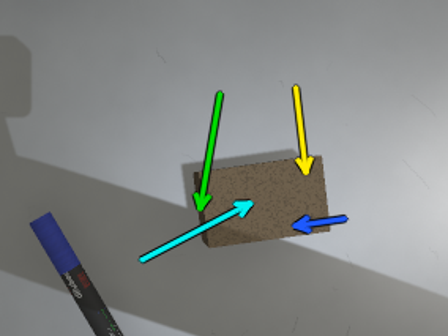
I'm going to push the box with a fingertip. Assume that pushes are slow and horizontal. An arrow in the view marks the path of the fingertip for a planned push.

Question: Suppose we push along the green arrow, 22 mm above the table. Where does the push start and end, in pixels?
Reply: From (220, 93) to (200, 208)

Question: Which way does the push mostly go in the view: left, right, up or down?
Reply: down

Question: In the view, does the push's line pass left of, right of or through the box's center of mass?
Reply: Left of it

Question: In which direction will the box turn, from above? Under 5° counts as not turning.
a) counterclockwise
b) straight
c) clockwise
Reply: a
